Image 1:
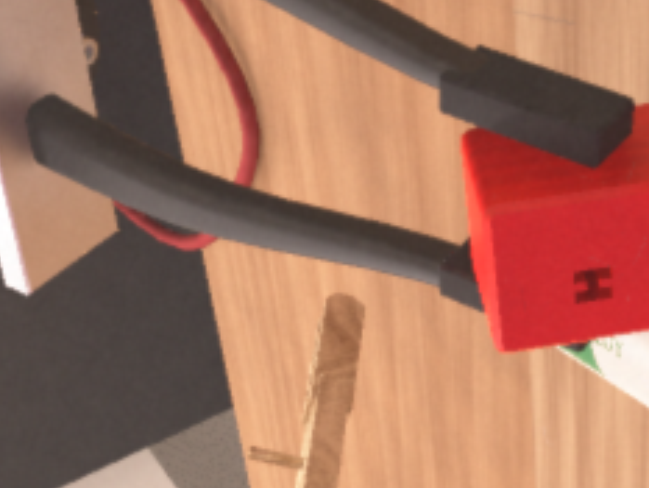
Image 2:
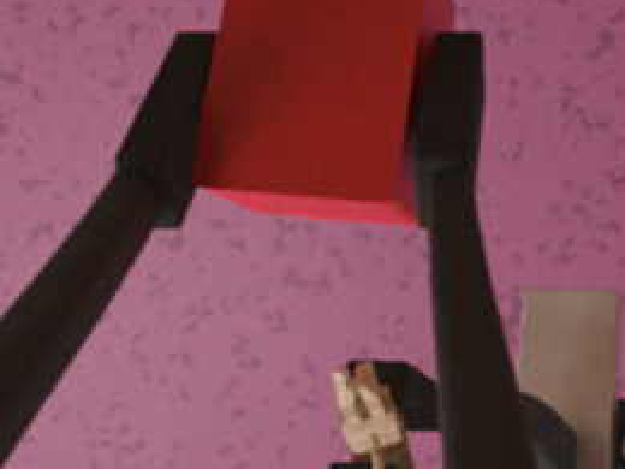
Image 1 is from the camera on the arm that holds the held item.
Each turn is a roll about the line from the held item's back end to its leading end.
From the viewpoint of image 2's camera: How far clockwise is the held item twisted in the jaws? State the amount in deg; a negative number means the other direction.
-21
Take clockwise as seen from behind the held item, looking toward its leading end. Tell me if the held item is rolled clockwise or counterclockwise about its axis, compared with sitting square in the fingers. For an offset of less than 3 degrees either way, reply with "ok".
Clockwise
